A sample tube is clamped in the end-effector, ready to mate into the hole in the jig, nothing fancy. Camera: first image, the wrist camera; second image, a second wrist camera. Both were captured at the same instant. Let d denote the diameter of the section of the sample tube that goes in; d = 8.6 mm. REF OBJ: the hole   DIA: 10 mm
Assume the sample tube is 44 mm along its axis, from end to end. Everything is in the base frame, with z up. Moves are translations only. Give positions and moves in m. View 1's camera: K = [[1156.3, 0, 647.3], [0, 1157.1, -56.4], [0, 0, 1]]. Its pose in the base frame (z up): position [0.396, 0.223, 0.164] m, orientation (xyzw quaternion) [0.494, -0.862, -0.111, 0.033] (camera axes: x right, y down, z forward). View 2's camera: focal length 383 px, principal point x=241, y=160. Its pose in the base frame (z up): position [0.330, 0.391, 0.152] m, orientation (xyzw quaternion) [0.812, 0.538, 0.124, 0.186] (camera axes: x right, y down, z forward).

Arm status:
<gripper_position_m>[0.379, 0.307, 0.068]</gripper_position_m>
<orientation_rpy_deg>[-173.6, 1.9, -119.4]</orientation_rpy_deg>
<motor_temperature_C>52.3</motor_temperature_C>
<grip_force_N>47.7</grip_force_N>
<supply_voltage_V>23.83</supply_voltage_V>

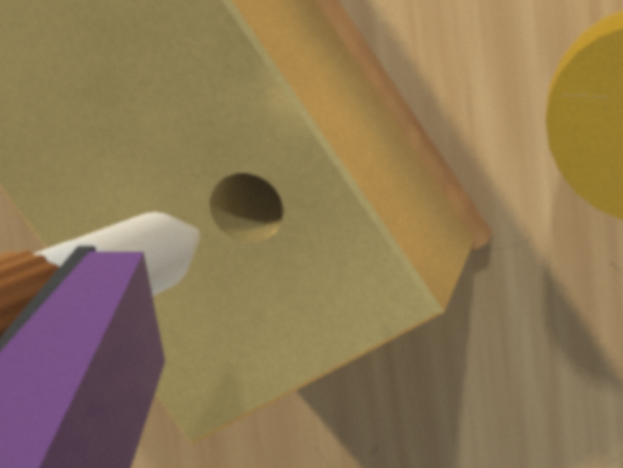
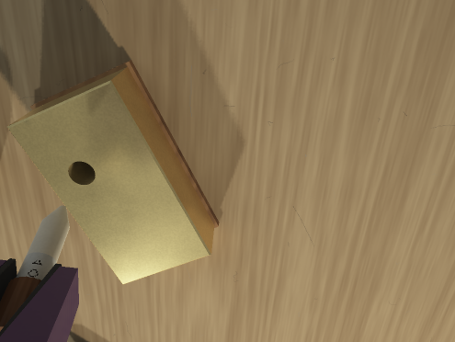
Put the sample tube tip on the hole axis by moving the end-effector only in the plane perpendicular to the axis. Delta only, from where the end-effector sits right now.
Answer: [-0.004, 0.003, 0.000]

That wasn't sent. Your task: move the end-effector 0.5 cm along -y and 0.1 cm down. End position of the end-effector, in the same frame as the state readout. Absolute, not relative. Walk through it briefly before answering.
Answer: Now at [0.379, 0.307, 0.068]
Move by [0.000, -0.005, -0.001]
x: 0.379 + 0.000 = 0.379
y: 0.307 - 0.005 = 0.302
z: 0.068 - 0.001 = 0.067
=> [0.379, 0.302, 0.067]

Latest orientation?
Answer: [-173.6, 1.9, -119.4]
